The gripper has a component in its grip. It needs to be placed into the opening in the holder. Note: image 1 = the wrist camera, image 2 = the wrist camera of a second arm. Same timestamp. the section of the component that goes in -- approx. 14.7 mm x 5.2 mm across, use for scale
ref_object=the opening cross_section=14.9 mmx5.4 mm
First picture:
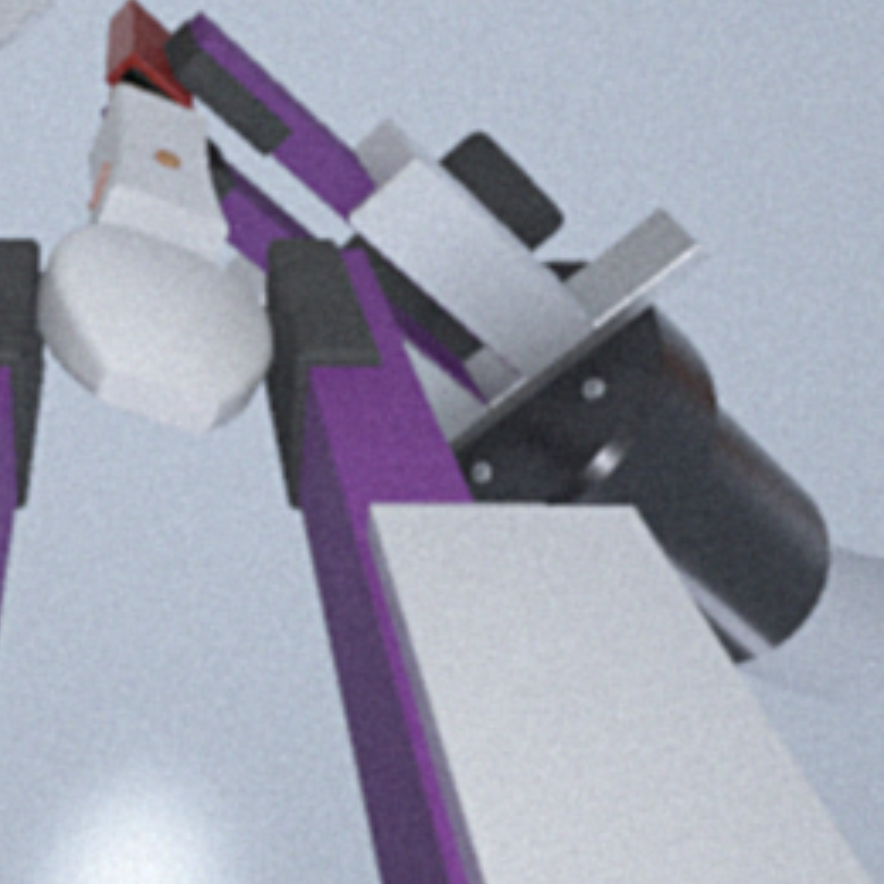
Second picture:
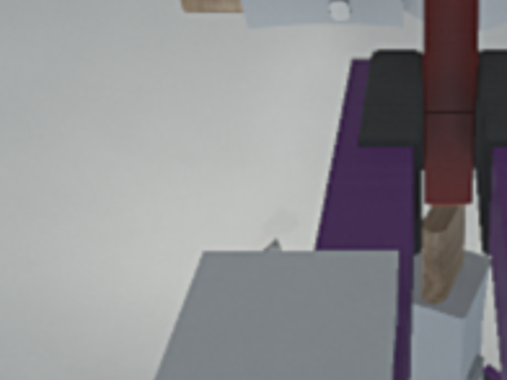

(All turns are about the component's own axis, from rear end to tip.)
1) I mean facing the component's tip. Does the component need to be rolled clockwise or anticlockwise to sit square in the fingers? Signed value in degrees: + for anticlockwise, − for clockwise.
-22
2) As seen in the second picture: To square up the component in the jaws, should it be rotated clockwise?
Yes
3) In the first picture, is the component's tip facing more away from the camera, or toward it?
Away
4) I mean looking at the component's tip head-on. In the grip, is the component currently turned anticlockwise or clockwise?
Anticlockwise
